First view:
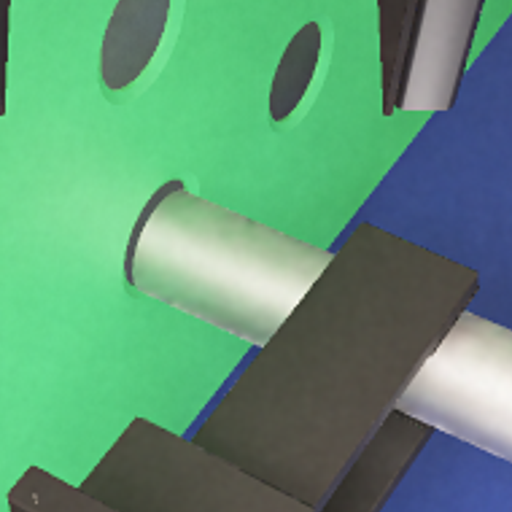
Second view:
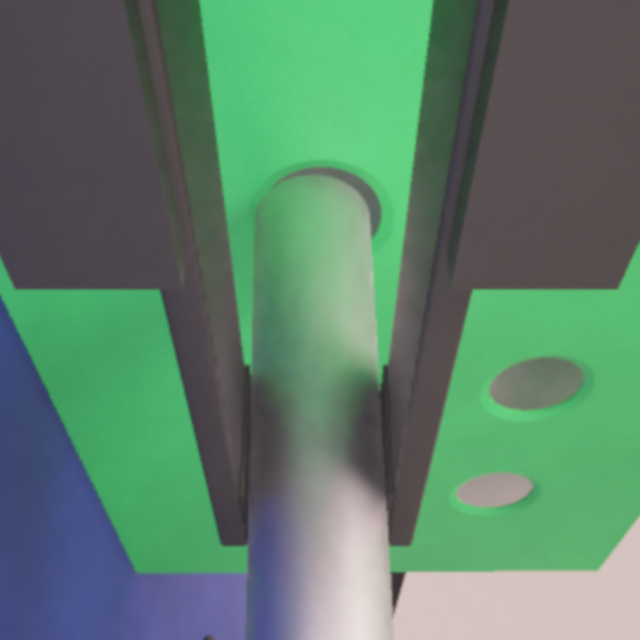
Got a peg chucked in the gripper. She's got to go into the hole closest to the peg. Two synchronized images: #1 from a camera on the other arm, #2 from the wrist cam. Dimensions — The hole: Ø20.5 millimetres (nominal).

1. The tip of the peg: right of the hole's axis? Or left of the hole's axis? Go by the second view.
left
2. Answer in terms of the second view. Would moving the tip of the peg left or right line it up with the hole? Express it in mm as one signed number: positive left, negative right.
-1.5
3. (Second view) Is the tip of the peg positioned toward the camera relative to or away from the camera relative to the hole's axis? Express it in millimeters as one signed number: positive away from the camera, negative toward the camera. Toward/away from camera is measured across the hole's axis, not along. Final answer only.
-0.1
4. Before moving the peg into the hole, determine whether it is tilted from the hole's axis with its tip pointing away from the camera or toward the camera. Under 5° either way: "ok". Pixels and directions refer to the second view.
ok
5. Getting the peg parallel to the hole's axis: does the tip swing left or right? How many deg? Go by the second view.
right, 1°
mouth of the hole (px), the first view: (161, 234)
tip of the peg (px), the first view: (163, 241)
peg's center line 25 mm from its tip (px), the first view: (285, 295)
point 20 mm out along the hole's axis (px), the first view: (258, 279)
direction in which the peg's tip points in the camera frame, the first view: [-0.84, -0.34, 0.42]
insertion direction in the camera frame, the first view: [-0.84, -0.35, 0.42]
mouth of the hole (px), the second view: (321, 221)
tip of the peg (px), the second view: (312, 222)
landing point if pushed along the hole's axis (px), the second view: (312, 221)
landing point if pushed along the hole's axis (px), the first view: (162, 240)
